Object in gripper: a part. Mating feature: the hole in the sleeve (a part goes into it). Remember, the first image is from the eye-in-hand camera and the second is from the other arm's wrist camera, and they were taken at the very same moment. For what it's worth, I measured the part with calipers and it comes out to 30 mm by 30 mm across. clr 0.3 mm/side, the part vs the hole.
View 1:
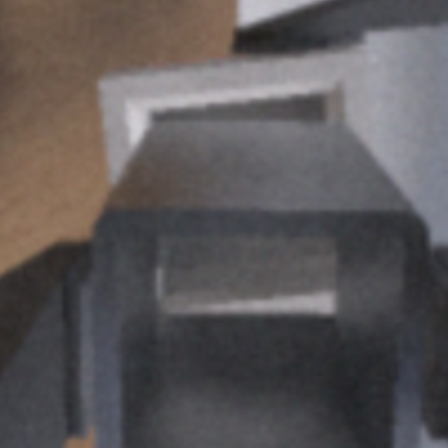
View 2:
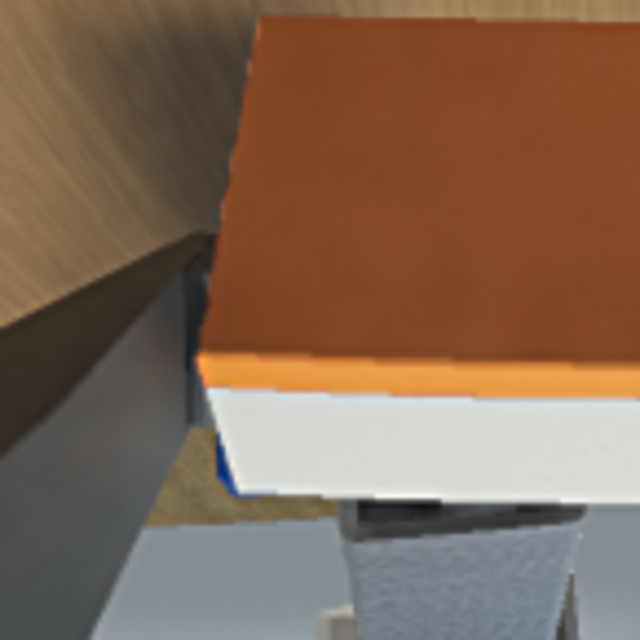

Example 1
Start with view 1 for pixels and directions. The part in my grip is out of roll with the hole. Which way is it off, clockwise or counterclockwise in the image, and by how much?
Clockwise, by 7°.

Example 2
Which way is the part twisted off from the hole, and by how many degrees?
Clockwise, 7°

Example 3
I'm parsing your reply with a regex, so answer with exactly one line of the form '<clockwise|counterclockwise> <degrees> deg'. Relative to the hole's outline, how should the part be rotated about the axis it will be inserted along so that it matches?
counterclockwise 7 deg
